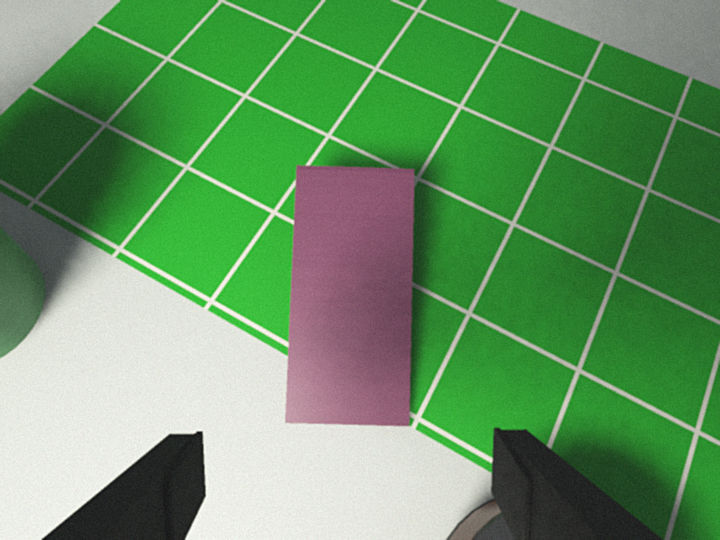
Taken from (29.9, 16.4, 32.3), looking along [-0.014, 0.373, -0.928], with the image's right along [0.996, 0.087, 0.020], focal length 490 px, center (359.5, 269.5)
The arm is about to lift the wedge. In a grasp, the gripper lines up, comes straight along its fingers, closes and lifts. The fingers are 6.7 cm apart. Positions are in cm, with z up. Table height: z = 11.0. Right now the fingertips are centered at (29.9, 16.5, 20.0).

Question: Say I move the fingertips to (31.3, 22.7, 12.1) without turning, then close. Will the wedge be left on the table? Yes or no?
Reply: Yes

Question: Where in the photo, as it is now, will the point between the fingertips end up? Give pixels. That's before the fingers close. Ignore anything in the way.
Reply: (396, 312)

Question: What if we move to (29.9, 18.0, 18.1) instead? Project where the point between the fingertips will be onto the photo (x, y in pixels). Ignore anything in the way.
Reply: (354, 405)

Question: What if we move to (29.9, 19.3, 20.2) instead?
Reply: (360, 342)
